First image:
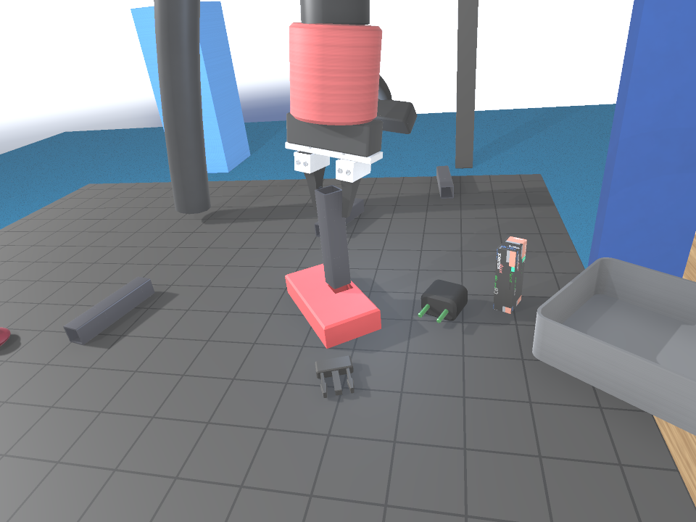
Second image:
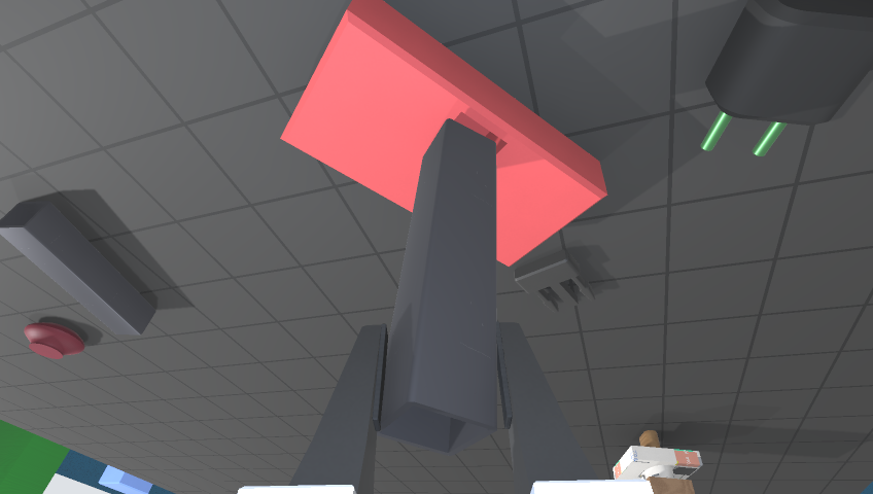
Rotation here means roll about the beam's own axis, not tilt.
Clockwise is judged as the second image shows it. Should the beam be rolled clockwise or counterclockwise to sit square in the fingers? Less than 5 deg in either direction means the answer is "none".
Counterclockwise

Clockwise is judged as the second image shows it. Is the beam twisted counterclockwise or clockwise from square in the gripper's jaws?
Clockwise
